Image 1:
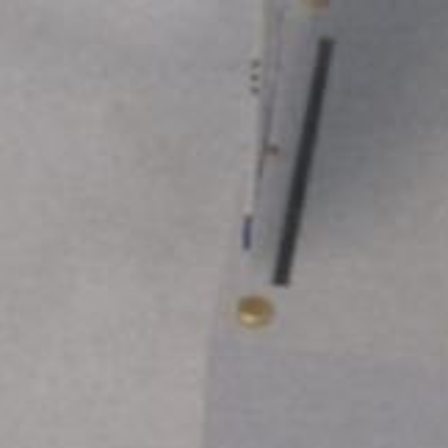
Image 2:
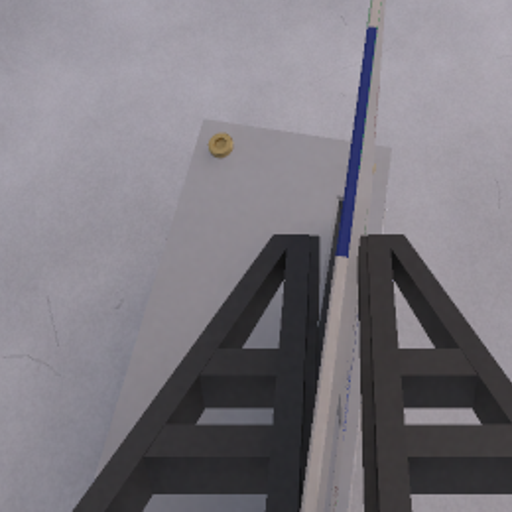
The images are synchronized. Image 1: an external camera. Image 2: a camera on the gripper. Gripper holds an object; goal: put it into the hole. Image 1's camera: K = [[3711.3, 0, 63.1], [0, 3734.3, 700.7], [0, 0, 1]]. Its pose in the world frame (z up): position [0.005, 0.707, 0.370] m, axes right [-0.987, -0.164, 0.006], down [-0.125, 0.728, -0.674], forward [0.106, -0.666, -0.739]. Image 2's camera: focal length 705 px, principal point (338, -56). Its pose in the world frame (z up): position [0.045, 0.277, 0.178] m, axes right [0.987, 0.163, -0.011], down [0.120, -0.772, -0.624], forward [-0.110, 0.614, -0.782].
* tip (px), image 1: (266, 125)
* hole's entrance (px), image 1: (304, 154)
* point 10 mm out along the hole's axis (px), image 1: (308, 97)
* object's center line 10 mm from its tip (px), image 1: (270, 68)
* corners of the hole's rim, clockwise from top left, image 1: (319, 34), (334, 35), (288, 283), (272, 281)
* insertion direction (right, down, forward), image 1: [-0.01, 0.67, 0.74]
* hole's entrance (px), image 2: (319, 355)
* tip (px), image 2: (350, 357)
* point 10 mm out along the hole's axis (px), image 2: (317, 345)
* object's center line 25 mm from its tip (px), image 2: (351, 328)
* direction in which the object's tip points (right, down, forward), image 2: [0.01, 0.62, 0.78]
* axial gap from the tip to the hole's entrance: 4.3 mm
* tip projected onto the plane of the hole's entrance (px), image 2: (350, 361)
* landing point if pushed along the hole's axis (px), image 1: (265, 149)
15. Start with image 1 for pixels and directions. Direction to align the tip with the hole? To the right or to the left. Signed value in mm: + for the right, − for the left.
5.5
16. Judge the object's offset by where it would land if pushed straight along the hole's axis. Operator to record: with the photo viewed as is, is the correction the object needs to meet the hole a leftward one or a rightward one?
Rightward
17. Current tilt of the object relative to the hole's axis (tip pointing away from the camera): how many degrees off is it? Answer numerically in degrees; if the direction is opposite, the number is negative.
0
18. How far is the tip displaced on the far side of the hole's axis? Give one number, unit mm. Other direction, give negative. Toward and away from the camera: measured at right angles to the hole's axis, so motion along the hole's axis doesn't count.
0.5
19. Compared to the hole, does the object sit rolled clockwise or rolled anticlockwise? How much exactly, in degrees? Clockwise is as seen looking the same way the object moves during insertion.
anticlockwise, 1 degree
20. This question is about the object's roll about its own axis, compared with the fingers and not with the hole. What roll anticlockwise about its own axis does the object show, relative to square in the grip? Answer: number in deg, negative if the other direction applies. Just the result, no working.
-8
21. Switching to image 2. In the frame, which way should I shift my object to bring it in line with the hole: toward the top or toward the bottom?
top
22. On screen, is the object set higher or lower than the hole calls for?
lower
